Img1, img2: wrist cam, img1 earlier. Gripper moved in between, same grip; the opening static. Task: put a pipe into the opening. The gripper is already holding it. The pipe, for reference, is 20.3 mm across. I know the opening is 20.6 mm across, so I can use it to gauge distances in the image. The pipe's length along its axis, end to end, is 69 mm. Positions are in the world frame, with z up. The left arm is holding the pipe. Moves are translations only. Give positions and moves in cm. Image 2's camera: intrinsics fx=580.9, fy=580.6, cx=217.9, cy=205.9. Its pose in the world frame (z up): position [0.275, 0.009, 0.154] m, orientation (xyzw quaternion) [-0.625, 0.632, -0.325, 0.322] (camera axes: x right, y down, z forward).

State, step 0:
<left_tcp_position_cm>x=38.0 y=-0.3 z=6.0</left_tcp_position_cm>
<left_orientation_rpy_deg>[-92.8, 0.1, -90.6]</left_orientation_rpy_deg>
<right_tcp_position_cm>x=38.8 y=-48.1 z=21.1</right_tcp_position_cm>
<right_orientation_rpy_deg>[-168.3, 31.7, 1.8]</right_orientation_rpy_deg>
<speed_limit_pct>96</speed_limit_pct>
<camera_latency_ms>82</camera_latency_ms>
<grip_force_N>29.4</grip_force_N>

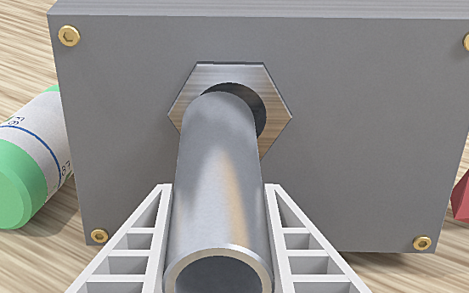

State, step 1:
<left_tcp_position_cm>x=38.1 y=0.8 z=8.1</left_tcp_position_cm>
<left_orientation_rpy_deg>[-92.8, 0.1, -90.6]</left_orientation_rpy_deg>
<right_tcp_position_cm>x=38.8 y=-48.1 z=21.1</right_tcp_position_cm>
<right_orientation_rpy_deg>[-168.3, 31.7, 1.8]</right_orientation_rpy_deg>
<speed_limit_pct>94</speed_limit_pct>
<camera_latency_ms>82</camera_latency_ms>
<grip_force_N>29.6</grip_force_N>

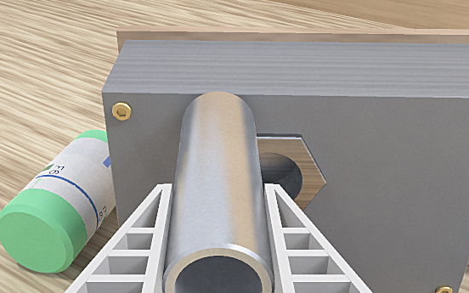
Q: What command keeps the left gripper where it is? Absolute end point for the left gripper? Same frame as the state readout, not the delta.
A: x=38.1 y=0.8 z=8.1
